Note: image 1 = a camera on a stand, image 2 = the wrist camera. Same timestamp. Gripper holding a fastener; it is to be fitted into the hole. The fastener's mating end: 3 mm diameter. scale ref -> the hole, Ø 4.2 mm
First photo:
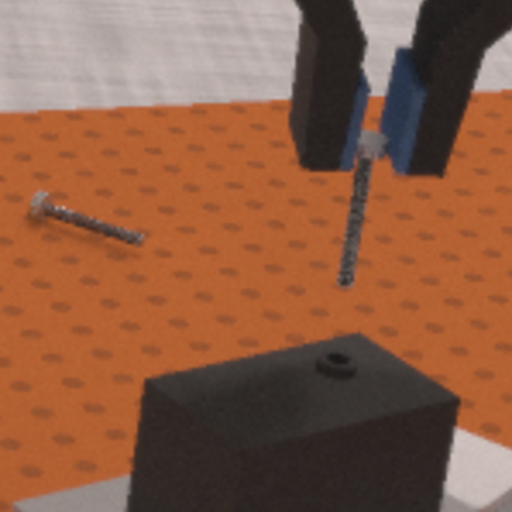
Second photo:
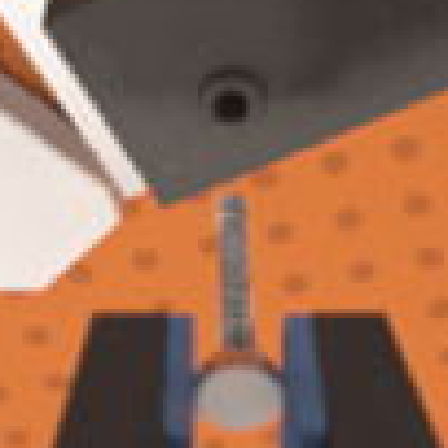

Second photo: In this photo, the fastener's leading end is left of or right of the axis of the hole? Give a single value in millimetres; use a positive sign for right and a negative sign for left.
0
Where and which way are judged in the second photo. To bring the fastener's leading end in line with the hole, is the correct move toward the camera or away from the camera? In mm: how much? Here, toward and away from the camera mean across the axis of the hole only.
4 mm toward
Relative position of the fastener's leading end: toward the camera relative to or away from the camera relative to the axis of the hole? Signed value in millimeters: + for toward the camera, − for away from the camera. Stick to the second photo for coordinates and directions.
-4
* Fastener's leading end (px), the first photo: [344, 284]
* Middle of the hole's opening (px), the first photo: [337, 358]
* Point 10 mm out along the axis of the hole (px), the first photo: [346, 306]
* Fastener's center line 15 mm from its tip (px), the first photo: [357, 204]
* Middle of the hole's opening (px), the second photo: [231, 107]
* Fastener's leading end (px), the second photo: [232, 202]
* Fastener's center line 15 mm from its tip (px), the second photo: [235, 301]
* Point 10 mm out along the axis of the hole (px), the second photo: [233, 160]
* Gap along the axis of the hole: 12 mm
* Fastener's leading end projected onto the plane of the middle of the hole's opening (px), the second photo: [229, 135]
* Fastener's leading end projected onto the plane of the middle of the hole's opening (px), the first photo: [334, 349]
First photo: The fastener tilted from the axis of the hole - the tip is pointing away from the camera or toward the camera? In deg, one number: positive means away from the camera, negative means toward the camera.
0.0
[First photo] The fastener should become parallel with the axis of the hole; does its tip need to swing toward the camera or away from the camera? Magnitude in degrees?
0.0 deg
